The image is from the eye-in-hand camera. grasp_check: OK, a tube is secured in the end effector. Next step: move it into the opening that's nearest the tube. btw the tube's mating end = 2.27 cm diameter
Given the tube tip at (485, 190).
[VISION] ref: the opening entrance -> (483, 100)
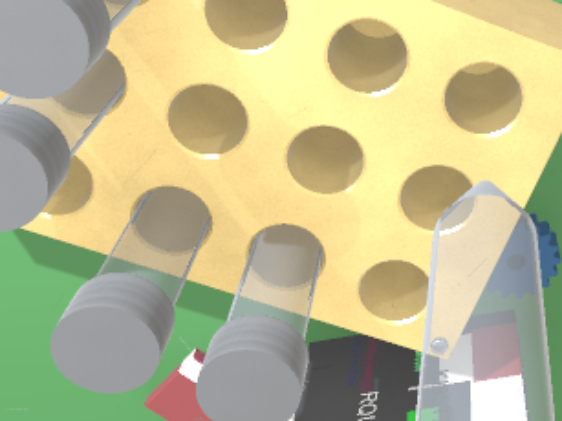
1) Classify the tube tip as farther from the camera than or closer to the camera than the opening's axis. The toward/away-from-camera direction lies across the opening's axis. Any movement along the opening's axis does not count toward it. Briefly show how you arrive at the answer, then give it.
Leading end at (485, 190), opening at (483, 100)
Gap along the axis ≈ 61.5 mm
Pushed straight in, it lands at (475, 84)
Its miss has a component of 16.6 px closer to the camera
Scale that way ≈ 2.99 px/mm
Offset = 16.6 / 2.99 = 5.6 mm
Final answer: Closer
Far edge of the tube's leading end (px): (486, 201)
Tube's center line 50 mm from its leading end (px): (485, 332)
